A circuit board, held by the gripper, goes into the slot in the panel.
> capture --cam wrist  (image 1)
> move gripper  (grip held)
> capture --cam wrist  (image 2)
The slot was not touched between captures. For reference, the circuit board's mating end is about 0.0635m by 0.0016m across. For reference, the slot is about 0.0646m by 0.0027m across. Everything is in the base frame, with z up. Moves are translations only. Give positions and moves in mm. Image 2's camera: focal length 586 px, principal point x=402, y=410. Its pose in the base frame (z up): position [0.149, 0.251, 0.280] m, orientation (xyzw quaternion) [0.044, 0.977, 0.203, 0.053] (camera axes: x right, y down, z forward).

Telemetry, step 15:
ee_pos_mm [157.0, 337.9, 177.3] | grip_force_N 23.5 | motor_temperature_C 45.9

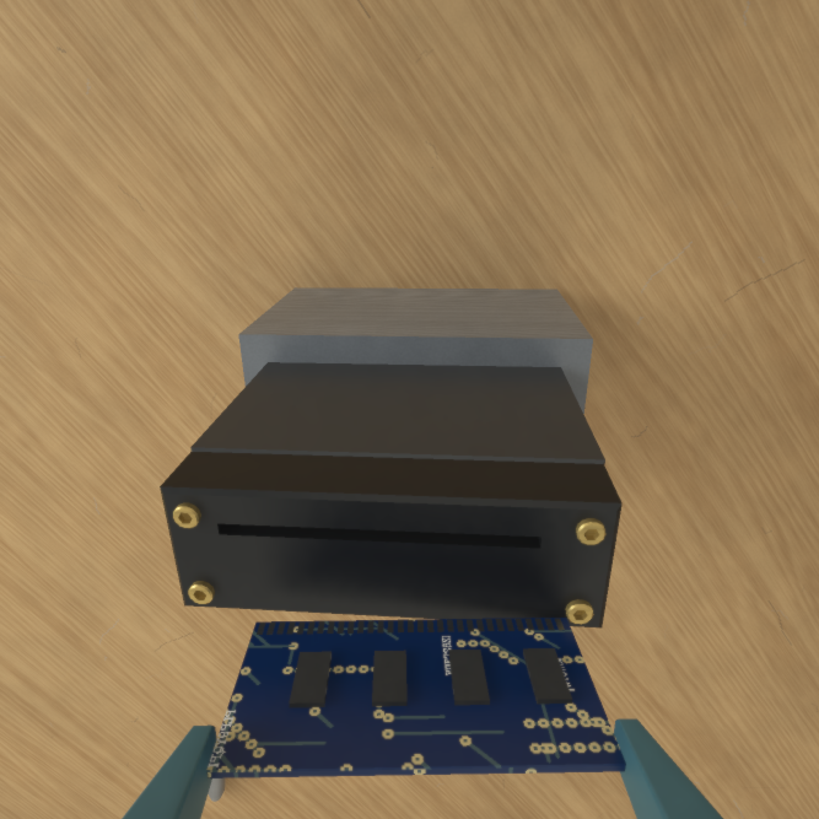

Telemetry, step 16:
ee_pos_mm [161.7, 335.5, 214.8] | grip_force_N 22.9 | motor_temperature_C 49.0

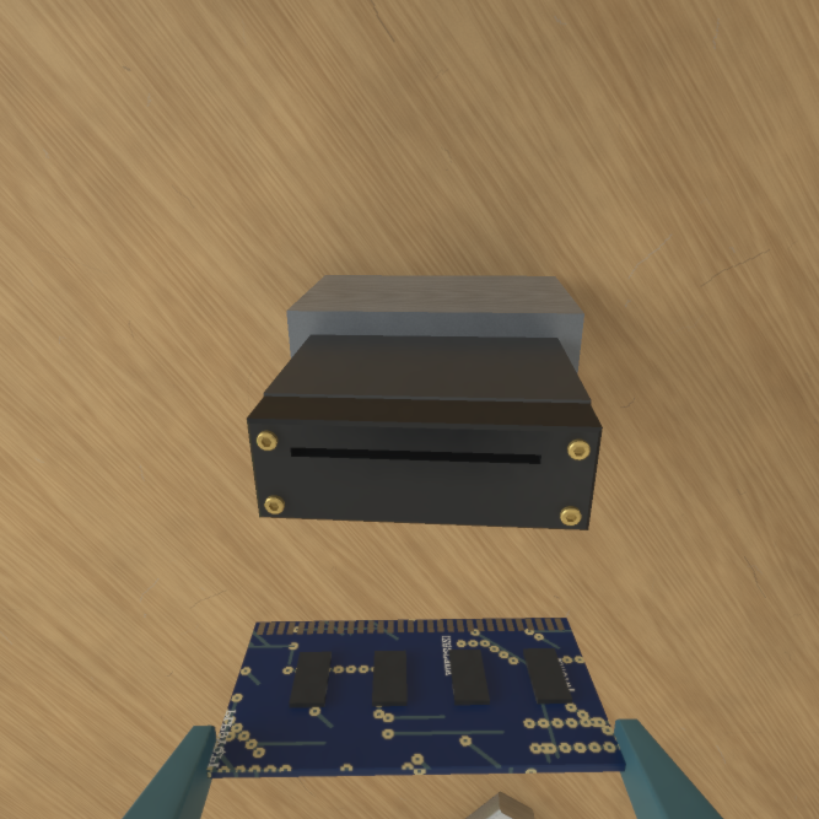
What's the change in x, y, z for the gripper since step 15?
[4.7, -2.4, 37.5]
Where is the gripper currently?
[161.7, 335.5, 214.8]
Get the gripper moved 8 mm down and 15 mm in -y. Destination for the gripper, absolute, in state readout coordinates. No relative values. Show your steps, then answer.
Now at [161.7, 335.5, 214.8]
Move by [0.0, -15.0, -8.0]
x: 161.7 + 0.0 = 161.7
y: 335.5 - 15.0 = 320.5
z: 214.8 - 8.0 = 206.8
Final answer: [161.7, 320.5, 206.8]
